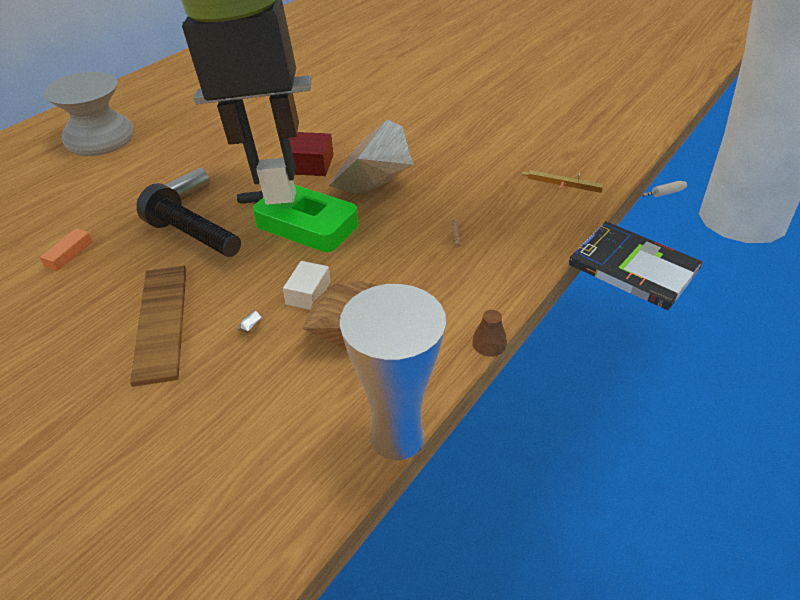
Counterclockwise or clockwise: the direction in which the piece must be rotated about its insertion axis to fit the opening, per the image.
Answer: clockwise
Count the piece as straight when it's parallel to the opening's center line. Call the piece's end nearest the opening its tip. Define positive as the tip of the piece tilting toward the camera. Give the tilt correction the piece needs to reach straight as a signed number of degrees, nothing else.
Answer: -4
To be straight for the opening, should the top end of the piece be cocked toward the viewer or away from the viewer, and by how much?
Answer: Toward the viewer, 4°
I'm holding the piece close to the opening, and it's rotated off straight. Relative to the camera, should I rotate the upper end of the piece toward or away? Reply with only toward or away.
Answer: toward
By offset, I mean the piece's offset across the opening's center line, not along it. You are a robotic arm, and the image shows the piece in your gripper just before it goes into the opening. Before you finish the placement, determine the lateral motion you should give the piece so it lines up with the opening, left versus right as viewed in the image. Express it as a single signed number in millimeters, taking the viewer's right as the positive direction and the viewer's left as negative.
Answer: +23.2 mm
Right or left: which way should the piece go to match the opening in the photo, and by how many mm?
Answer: Right, 23.2 mm
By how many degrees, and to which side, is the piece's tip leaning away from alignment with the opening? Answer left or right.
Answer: 4 degrees, right
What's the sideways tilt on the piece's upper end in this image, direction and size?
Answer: Left, 4°
